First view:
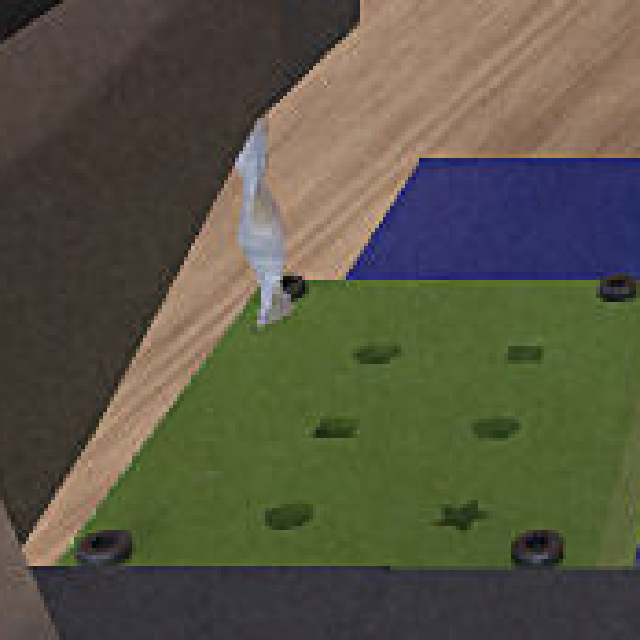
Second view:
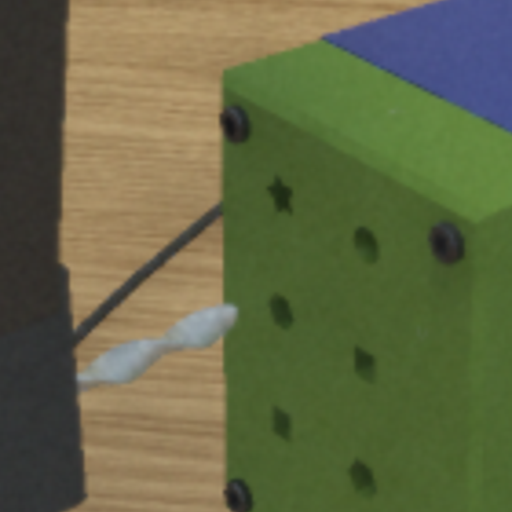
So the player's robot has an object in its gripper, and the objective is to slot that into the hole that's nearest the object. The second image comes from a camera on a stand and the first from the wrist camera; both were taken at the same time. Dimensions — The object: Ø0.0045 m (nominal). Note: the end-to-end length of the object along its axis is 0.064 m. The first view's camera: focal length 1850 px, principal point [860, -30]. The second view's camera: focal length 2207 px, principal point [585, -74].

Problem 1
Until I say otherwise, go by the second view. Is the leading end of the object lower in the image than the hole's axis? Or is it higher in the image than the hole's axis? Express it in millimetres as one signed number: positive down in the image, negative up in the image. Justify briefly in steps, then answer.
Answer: Leading end at [228, 317], hole at [366, 245]
Gap along the axis ≈ 21.2 mm
Pushed straight in, it lands at [366, 262]
Its miss has a component of 16.3 px down in the image
Scale that way ≈ 7.97 px/mm
Offset = 16.3 / 7.97 = 2.0 mm
So: 2.0
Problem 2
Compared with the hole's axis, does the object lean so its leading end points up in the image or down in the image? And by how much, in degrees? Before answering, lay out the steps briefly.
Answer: Leading end at [228, 317]
20 mm back along its center line: [90, 379]
If it were straight, that would be at [84, 375]
The difference has a component of 6.0 px down in the image
At about 8.85 px/mm, that's 6.0 / 8.85 = 0.7 mm
Its back end leans asin(0.7 / 20) = 2° that way, so its leading end points up in the image
So: up, 2°
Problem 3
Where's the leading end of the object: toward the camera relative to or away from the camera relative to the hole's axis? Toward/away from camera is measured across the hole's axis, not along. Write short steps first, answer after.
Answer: The second view: leading end at [228, 317], hole at [366, 245]
The first view: leading end at [275, 315], hole at [289, 515]
Let g be the gap along the axis, d the offset away from the second view's camera, and s the offset downward in the second view
s ≈ 2.0 mm
In the second view it looks 18.3 mm out along the axis: 0.83 g + 0.56 d = 18.3
In the first view it looks 0.6 mm across the axis (right is positive): 0.97 d - 0.26 s = 0.6
Solving: g = 21.3 mm, d = 1.2 mm
So: away
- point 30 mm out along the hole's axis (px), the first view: [261, 244]
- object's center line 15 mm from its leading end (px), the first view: [252, 176]
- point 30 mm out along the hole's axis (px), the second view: [166, 323]
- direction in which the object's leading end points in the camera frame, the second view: [0.67, -0.22, 0.71]
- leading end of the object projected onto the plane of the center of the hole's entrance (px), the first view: [294, 502]
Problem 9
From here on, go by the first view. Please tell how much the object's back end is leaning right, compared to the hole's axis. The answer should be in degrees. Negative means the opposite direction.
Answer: -3
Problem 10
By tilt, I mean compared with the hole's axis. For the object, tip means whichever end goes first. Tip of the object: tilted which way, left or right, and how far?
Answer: 3° to the right
